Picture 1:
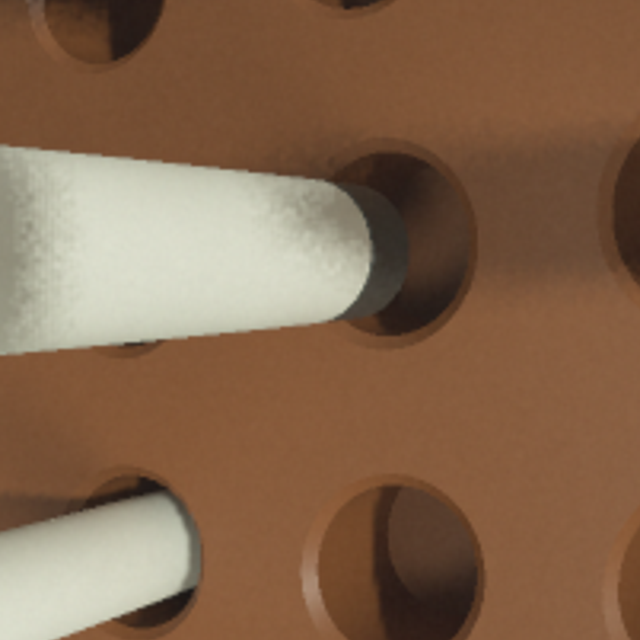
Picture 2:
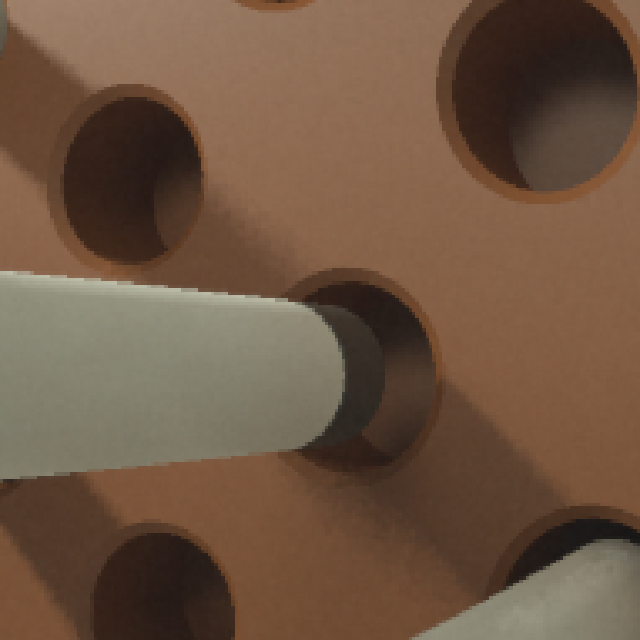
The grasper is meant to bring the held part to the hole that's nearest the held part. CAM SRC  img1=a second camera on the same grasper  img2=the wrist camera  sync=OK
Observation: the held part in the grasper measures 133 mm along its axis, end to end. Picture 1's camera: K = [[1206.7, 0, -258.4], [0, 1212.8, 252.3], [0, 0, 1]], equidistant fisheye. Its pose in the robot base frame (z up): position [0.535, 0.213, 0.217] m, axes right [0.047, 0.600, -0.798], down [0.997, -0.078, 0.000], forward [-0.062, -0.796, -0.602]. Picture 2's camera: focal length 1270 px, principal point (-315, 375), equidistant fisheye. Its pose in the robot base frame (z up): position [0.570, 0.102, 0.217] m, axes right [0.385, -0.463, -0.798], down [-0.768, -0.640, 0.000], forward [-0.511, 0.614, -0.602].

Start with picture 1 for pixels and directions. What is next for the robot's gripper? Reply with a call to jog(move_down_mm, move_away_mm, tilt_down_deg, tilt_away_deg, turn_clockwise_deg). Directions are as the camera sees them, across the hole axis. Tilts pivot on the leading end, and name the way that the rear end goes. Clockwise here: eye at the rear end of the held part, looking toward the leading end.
jog(-1.0, -0.6, 0, 0, 0)
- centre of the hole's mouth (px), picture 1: (382, 243)
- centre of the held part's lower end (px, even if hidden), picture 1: (352, 251)
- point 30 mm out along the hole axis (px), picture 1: (279, 242)
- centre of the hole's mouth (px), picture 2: (343, 377)
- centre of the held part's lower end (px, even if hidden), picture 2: (326, 375)
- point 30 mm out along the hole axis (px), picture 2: (233, 378)
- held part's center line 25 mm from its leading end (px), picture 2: (228, 375)
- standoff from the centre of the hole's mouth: 8.3 mm
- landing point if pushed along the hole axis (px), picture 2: (352, 375)
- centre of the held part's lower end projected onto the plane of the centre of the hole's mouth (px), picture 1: (377, 251)
